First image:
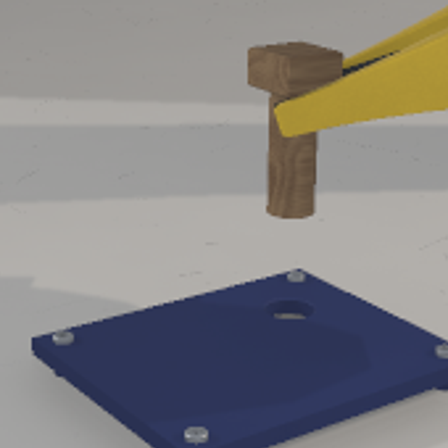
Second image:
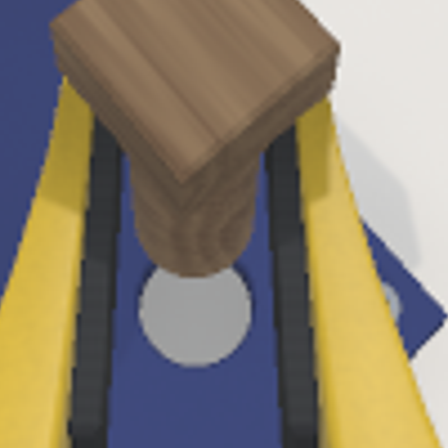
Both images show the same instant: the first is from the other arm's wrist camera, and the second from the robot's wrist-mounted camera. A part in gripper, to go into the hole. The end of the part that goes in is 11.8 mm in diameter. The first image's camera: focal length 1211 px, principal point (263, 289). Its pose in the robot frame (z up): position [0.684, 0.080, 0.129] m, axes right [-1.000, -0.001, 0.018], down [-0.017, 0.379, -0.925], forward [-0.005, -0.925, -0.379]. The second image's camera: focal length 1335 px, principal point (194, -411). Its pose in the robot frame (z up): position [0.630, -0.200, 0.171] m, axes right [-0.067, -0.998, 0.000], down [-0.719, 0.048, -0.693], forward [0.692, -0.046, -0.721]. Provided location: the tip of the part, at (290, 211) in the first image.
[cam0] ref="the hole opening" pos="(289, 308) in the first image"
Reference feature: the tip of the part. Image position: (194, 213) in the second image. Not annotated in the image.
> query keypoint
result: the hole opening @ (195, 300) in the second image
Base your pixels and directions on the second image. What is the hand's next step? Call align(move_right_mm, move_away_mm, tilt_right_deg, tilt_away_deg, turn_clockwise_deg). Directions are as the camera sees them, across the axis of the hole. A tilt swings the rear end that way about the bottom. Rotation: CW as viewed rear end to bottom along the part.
align(0.2, -0.4, 0, 0, 0)
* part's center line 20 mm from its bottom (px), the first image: (293, 132)
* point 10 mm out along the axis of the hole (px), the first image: (290, 271)
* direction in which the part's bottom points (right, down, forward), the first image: [-0.02, 0.93, 0.38]
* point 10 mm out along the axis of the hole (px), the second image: (195, 271)
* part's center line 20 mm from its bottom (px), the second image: (194, 132)
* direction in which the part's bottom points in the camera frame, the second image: [0.00, 0.69, 0.72]
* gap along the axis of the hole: 26.0 mm
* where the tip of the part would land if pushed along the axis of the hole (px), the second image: (194, 296)
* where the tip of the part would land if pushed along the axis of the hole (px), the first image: (287, 308)
